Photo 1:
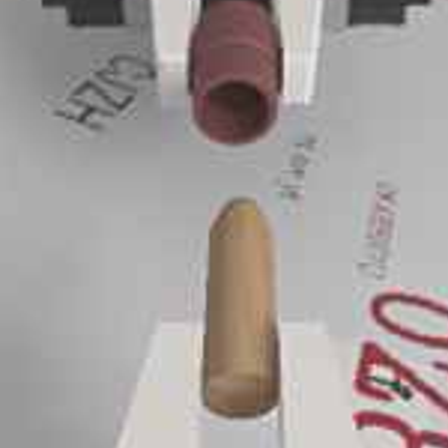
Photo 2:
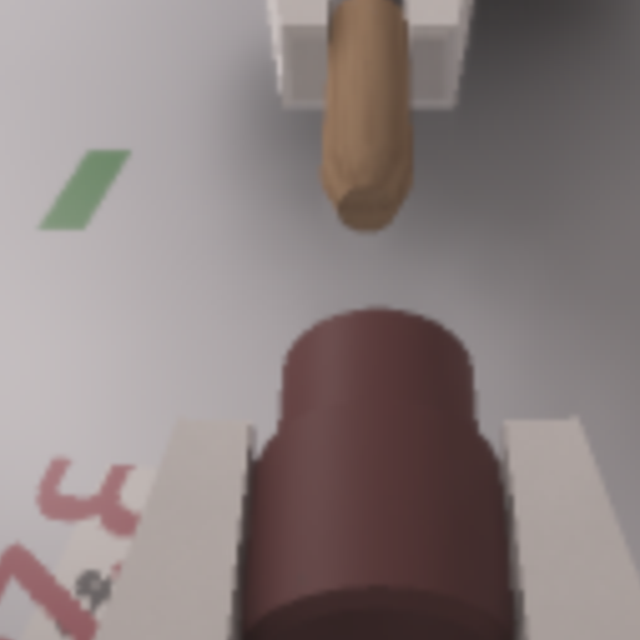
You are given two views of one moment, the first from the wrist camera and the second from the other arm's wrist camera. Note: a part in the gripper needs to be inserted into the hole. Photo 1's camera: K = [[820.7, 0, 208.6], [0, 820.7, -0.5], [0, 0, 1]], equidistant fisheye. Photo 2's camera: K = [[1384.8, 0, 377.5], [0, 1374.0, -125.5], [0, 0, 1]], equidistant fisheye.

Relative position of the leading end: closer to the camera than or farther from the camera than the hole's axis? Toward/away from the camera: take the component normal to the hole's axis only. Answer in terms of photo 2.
Farther
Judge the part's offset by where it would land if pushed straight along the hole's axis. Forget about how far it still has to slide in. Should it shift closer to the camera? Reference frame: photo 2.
Yes
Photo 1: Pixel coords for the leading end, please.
(241, 211)
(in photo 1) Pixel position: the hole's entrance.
(234, 111)
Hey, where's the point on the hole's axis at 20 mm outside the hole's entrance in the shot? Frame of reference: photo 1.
(234, 174)
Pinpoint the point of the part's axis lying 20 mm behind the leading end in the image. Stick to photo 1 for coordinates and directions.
(240, 300)
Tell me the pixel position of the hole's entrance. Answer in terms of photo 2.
(377, 374)
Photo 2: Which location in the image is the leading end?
(366, 209)
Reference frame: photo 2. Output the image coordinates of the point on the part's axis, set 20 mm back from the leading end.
(368, 102)
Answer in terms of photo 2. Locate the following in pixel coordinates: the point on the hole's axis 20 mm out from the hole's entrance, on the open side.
(377, 229)
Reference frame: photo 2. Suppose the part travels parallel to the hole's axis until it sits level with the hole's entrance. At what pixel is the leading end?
(364, 395)
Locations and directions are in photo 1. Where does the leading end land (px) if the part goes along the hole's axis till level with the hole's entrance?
(240, 122)
